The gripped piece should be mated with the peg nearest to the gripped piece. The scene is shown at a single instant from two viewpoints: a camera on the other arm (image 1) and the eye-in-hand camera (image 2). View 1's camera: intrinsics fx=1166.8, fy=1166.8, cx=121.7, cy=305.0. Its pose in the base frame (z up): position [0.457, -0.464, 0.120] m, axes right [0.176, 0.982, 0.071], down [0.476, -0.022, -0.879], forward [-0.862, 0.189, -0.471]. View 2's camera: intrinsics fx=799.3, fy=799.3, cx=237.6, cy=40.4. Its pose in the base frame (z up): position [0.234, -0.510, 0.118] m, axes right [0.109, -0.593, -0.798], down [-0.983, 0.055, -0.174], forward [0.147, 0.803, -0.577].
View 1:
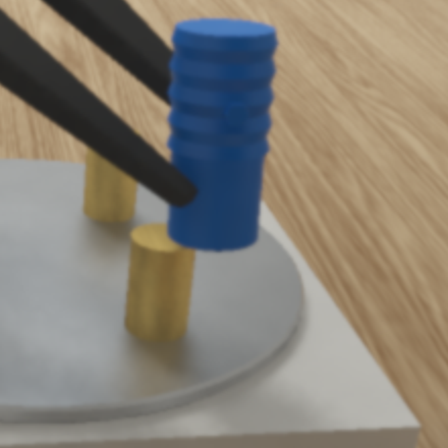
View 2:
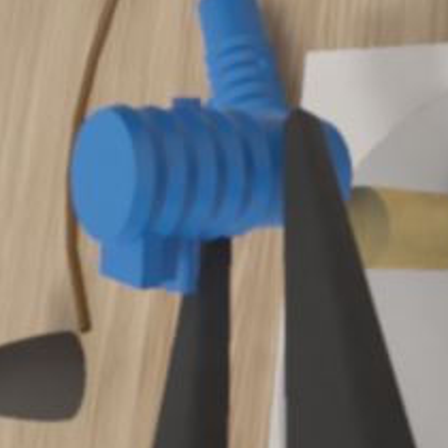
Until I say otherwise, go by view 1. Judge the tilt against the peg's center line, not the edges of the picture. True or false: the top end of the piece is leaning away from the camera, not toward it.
True

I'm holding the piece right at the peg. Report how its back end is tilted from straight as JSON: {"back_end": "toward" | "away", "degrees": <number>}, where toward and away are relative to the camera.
{"back_end": "away", "degrees": 5}

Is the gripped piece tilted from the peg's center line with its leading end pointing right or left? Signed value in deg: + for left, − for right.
-3

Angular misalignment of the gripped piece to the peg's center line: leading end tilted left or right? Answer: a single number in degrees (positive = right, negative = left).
3

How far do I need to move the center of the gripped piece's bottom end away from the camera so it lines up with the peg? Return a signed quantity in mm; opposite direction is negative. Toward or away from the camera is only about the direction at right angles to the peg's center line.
7

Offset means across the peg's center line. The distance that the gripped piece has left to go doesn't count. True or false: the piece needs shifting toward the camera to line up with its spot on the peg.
False
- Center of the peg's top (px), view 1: (164, 236)
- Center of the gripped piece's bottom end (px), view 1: (212, 236)
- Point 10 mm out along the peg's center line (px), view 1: (168, 195)
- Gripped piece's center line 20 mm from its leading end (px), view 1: (218, 147)
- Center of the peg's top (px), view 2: (359, 226)
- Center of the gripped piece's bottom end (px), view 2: (315, 170)
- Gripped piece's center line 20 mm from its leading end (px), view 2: (230, 171)
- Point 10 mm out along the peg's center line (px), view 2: (318, 224)
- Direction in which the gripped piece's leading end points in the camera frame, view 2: [0.79, 0.08, 0.61]
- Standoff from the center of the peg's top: 4 mm
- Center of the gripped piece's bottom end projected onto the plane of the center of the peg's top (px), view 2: (332, 172)
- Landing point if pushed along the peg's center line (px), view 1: (210, 254)
